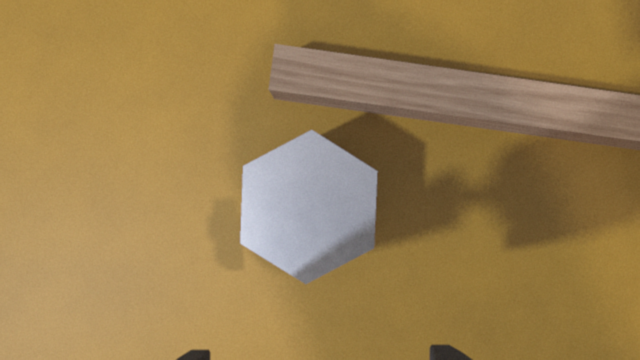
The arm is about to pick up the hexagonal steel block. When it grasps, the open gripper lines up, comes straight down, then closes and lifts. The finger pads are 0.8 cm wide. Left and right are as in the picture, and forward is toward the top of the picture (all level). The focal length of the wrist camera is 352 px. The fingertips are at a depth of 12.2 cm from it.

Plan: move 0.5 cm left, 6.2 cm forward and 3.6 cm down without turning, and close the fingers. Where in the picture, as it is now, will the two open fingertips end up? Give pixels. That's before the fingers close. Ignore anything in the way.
[224, 180] and [394, 177]

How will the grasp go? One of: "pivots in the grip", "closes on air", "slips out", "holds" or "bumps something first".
holds

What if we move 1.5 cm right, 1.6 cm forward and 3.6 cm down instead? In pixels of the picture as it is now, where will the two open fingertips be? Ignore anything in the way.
[269, 283] and [438, 279]

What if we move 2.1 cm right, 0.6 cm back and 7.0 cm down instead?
[287, 304] and [426, 301]

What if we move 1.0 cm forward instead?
[210, 333] and [429, 328]
